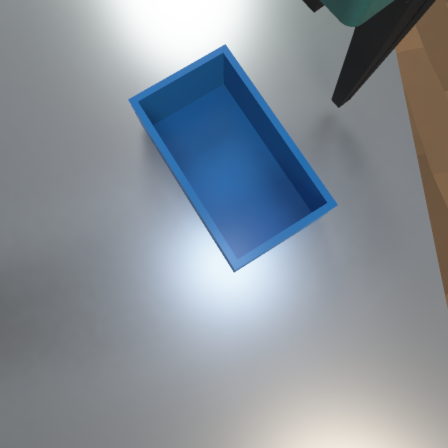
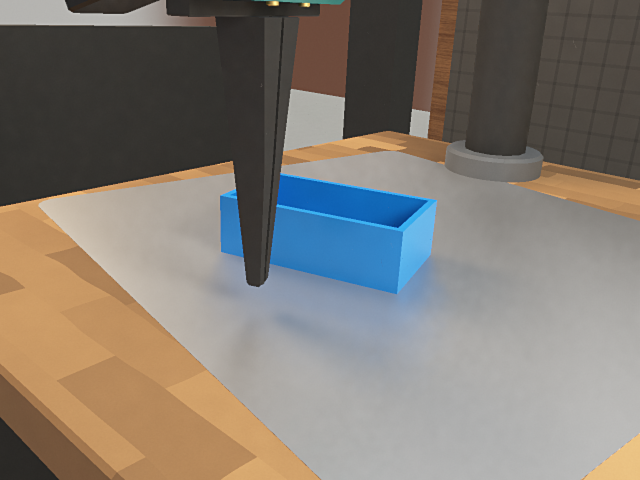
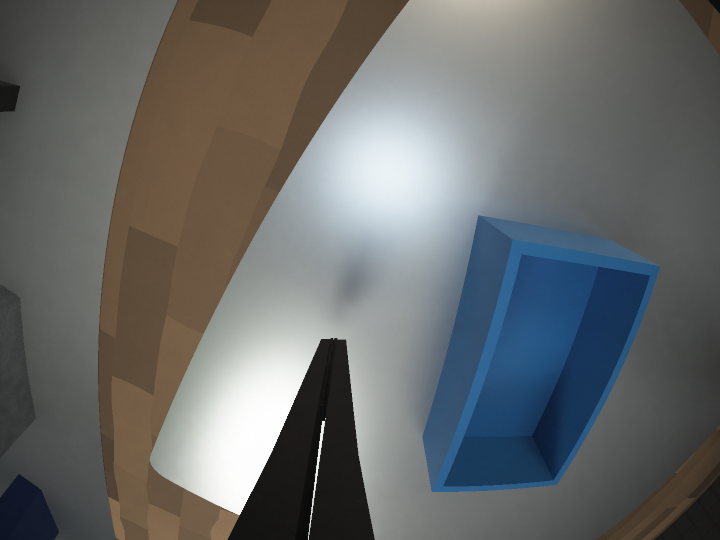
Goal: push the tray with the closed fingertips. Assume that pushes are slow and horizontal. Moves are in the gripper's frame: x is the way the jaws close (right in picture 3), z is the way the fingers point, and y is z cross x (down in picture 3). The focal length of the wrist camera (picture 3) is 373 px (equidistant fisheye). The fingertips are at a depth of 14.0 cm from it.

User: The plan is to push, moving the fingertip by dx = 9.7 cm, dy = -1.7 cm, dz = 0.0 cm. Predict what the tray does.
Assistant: It slides, and turns clockwise by about 40° (seen from above).

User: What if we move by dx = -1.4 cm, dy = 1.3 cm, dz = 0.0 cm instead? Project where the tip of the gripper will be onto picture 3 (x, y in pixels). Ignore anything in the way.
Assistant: [300, 371]
